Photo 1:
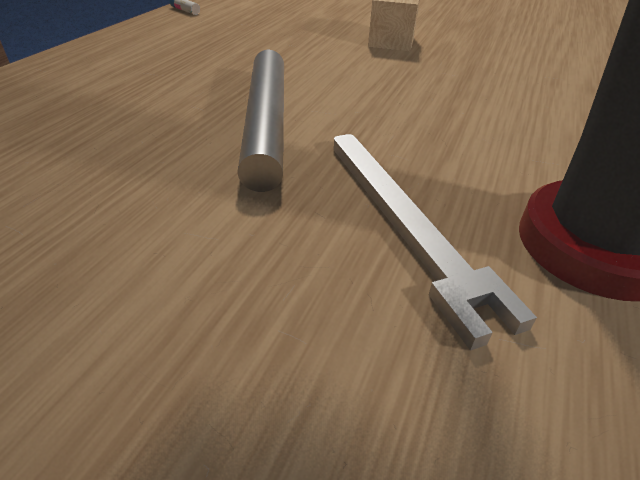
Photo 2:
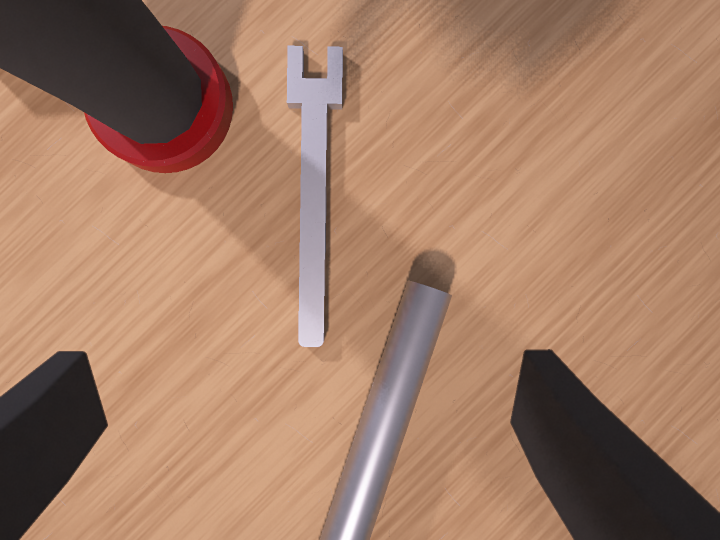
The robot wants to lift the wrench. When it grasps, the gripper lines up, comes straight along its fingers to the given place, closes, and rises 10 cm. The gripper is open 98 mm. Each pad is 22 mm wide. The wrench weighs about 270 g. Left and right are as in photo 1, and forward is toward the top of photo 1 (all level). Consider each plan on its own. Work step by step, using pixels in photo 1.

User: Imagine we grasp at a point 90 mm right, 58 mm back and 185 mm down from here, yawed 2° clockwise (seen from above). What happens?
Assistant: Open fingertips: (405, 224) and (532, 195)
Their height above the table: 3 mm
Way in: a finger hits the wrench at (387, 203).
Answer: A finger hits the wrench on the way in.

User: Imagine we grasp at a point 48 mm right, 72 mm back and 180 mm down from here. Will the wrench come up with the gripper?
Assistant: Open fingertips: (339, 232) and (478, 198)
Their height above the table: 8 mm
Way in: clear.
The fingers overlap it by 7 mm from their tips.
Width at the pads: 16 mm
Once gripped, the pads press on it head-on.
Weight: about 270 g
Center of mass: (411, 223)
The pads can hold that.
Answer: Yes
